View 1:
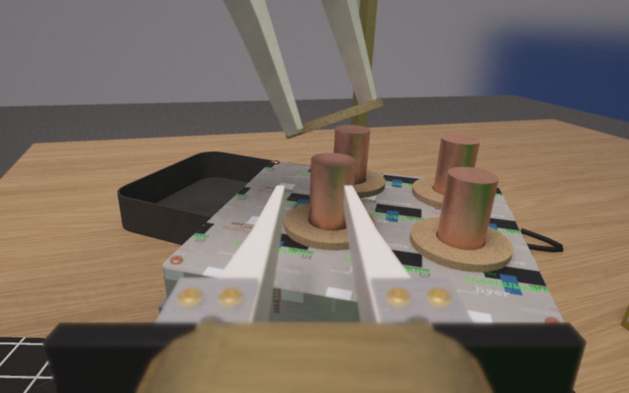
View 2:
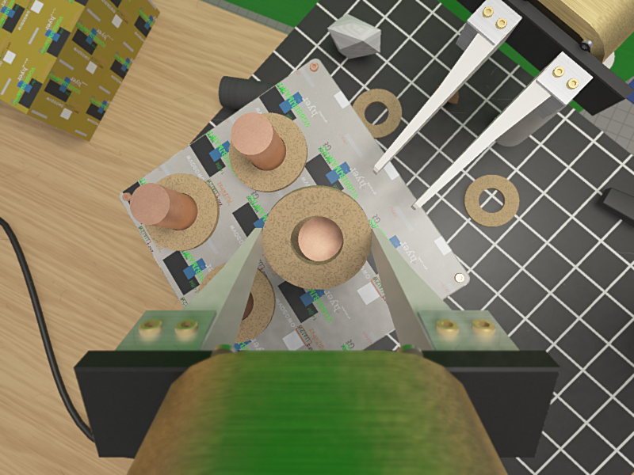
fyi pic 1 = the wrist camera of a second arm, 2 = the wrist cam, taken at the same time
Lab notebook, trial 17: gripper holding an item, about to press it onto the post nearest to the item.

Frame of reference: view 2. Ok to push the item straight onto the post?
Not yet. Swing the item's rear end 6° left and 24° up in the image, pivoting on its leading end. Then guide it straight on.
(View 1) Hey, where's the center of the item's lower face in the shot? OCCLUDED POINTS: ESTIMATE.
(334, 122)
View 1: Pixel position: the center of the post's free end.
(333, 159)
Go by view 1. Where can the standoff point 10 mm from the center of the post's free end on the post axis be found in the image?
(334, 139)
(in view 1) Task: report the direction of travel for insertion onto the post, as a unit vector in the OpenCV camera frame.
[-0.04, 0.92, 0.39]
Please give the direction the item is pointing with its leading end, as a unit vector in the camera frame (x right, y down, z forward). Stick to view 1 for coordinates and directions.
[0.32, 0.93, 0.16]
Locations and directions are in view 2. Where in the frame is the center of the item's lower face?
(316, 237)
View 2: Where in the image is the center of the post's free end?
(320, 239)
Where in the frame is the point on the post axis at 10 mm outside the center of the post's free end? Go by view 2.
(318, 238)
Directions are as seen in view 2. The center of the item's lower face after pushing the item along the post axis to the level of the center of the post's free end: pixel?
(321, 239)
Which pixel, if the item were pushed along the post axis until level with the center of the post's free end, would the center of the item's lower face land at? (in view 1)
(332, 159)
